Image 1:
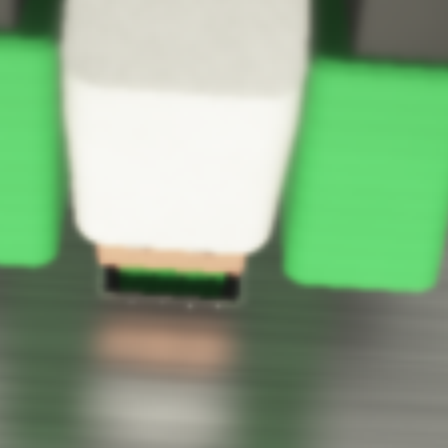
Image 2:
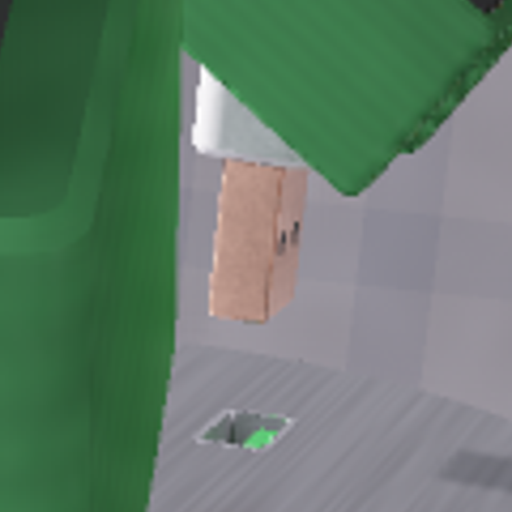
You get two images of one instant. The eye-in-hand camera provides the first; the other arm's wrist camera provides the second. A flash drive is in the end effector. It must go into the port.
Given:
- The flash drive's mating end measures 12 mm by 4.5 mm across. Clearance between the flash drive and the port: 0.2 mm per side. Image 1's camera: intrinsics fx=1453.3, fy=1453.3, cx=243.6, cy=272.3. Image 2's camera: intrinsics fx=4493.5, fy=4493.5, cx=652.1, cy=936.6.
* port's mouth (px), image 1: (172, 271)
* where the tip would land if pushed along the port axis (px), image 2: (237, 427)
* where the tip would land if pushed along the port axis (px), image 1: (169, 279)
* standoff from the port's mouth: 9.3 mm
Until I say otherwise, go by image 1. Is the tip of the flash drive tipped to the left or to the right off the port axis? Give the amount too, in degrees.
0°
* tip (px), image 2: (251, 308)
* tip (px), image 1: (172, 244)
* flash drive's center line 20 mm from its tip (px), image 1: (178, 150)
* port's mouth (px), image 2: (246, 429)
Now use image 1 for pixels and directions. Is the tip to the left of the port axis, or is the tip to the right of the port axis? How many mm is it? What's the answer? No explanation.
0.2 mm left
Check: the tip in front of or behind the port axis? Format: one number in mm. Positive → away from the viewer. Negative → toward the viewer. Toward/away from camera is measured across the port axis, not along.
-0.7
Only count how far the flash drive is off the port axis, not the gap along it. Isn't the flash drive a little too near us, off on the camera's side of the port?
Yes
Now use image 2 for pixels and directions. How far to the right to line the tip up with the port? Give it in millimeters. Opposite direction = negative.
0.7
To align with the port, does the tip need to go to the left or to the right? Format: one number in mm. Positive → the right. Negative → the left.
0.7
